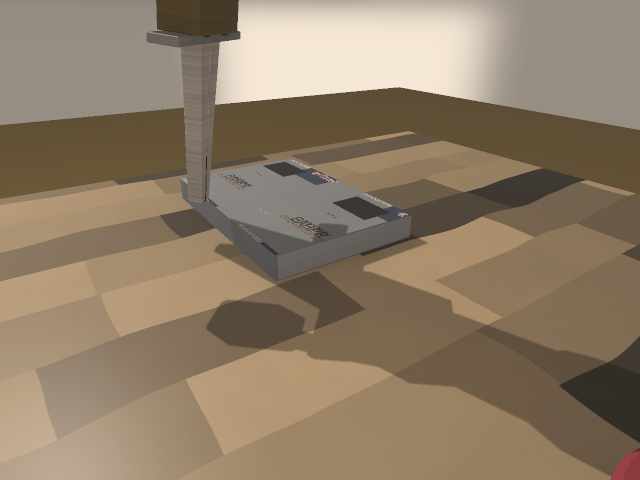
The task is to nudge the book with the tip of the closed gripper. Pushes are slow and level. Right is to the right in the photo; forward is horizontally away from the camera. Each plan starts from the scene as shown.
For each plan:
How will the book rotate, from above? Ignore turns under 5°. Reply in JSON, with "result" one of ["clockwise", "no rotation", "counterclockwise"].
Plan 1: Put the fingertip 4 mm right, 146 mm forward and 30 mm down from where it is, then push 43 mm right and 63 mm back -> {"result": "no rotation"}
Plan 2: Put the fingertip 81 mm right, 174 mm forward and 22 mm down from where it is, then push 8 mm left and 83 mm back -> {"result": "counterclockwise"}
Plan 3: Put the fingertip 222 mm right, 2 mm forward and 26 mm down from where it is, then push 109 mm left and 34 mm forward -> {"result": "clockwise"}
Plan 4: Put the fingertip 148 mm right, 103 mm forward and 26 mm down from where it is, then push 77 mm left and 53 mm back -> {"result": "no rotation"}
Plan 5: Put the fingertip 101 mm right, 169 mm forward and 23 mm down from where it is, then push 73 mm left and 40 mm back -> {"result": "counterclockwise"}
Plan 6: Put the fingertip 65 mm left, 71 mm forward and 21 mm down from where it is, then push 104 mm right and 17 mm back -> {"result": "clockwise"}
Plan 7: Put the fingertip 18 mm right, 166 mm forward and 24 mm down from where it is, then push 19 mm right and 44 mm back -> {"result": "no rotation"}
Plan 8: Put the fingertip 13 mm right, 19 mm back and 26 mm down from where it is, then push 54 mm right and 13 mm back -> {"result": "counterclockwise"}
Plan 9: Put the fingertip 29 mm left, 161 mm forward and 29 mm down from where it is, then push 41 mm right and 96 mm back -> {"result": "counterclockwise"}
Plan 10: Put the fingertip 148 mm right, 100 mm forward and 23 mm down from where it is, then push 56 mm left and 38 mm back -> {"result": "no rotation"}
